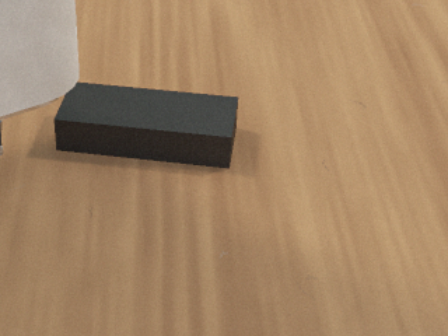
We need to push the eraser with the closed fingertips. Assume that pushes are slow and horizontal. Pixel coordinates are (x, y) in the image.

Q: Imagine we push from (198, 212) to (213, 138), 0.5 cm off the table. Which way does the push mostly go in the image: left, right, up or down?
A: up

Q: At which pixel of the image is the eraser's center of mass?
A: (147, 123)

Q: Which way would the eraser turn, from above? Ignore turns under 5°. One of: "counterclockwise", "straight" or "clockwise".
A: counterclockwise
